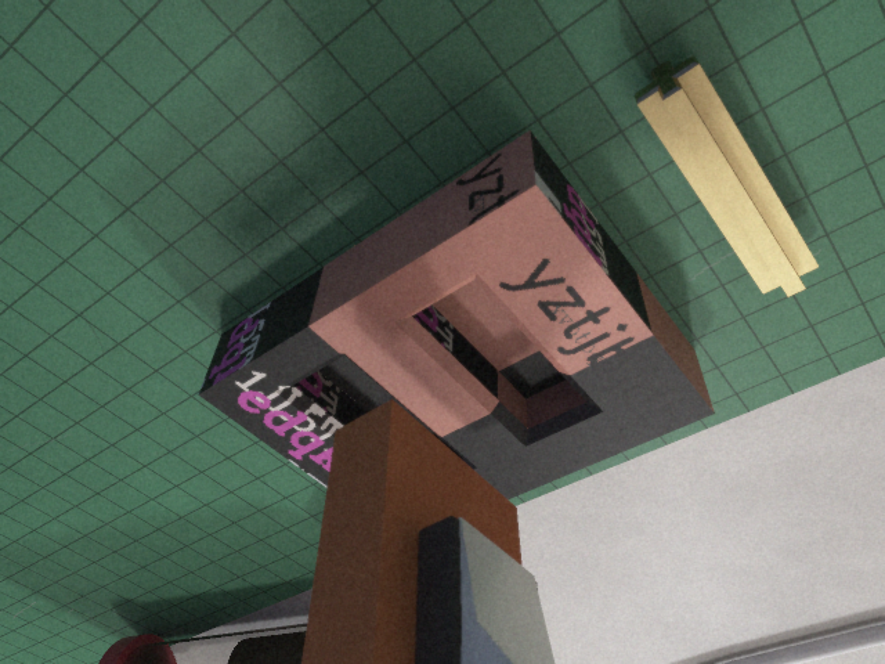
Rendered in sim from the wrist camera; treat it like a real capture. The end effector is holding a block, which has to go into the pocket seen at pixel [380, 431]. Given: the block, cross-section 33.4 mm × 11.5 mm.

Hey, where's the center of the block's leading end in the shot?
(430, 470)
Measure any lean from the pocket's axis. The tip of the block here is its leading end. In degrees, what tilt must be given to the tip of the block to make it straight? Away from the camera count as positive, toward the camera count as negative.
-2°
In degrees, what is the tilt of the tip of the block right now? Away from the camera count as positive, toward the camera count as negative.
+2°
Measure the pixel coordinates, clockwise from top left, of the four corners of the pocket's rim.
(290, 393), (342, 363), (463, 466), (412, 489)
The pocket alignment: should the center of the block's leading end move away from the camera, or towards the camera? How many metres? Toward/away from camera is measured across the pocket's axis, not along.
0.0098 m away
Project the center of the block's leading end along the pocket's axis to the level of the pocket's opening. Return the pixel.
(434, 400)
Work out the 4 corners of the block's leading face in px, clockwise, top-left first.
(335, 430), (392, 398), (516, 506), (463, 530)
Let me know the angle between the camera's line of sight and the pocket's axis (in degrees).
50
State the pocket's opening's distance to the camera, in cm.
14.3 cm
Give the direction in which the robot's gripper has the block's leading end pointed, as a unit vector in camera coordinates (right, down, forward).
[0.00, -0.65, 0.76]
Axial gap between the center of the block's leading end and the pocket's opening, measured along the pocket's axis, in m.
0.0156 m
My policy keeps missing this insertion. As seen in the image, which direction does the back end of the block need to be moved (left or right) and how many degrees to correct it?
Left, 2 degrees
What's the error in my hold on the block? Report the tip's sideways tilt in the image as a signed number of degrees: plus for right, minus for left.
-2°
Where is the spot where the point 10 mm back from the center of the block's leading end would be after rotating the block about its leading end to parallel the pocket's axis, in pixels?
(427, 522)
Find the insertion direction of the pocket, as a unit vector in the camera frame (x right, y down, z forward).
[0.04, -0.66, 0.75]
